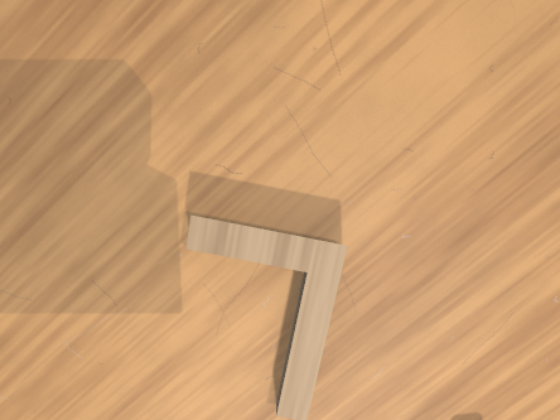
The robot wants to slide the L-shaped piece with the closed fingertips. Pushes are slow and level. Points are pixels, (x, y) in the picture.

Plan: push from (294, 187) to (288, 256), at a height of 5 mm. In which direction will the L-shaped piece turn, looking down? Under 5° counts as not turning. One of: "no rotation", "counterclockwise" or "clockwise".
no rotation
